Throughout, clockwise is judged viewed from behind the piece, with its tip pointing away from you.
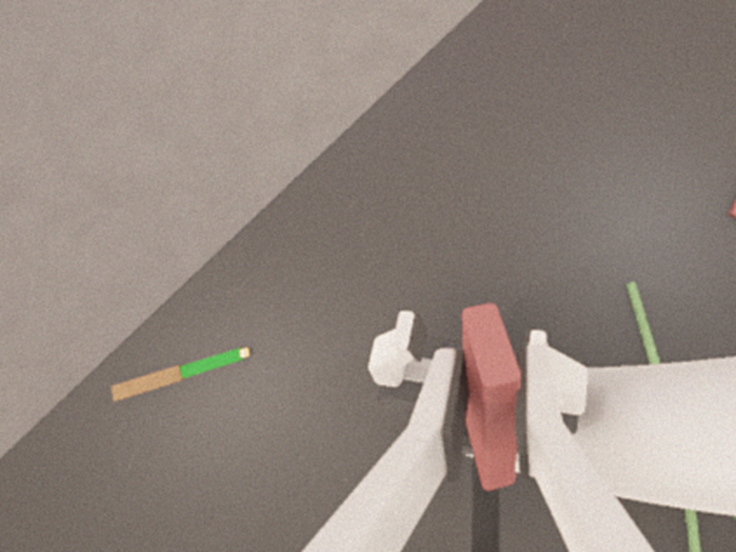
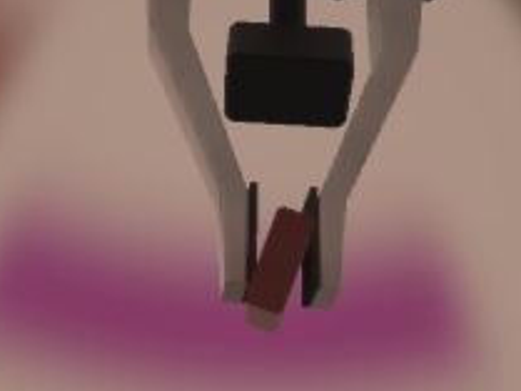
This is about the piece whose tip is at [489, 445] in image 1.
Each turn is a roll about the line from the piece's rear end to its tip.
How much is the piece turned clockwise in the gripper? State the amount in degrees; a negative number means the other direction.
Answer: -16.6

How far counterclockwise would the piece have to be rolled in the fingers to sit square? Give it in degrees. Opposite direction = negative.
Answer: -16.6
